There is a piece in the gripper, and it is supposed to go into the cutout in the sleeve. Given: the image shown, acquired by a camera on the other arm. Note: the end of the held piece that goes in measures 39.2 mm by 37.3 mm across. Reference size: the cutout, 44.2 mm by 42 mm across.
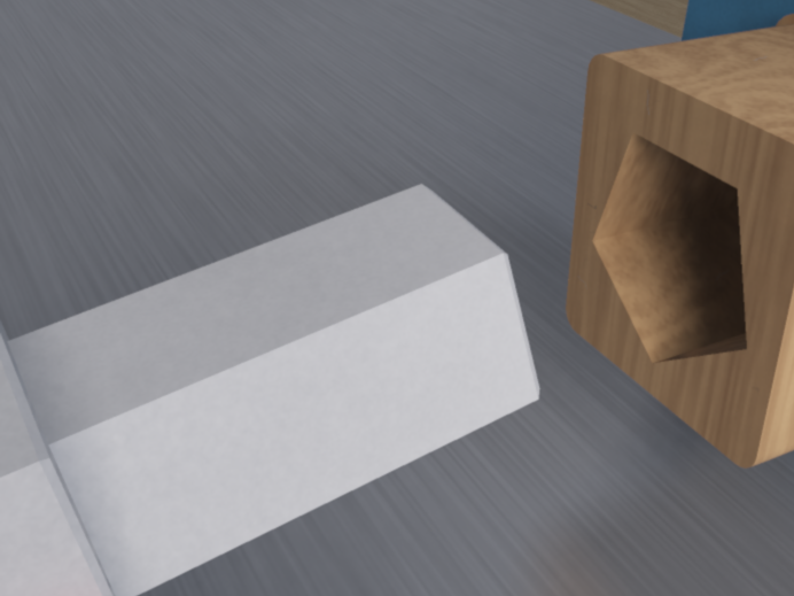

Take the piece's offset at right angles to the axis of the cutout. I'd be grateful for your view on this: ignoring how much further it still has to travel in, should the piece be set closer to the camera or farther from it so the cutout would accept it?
farther
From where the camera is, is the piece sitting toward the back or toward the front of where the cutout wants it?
front
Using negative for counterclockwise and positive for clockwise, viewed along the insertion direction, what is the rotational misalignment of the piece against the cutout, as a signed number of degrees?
+3.0°
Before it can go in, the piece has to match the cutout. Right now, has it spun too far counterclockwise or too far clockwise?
clockwise
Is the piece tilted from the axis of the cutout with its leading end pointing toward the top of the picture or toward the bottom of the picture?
up
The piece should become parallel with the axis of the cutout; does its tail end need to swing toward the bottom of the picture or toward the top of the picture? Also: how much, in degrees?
up, 8.1°
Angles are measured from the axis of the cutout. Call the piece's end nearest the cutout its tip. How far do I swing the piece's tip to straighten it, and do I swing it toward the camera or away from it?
4.5°, away from the camera
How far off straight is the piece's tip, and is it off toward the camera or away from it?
4.5°, toward the camera
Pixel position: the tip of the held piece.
(474, 300)
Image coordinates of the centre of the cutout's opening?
(668, 255)
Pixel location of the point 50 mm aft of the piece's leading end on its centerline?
(182, 427)
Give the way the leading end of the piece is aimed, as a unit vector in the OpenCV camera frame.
[0.85, -0.37, 0.36]
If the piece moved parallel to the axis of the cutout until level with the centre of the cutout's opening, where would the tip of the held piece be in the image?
(669, 248)
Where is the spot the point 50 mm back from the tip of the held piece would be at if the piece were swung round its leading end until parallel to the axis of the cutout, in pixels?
(170, 380)
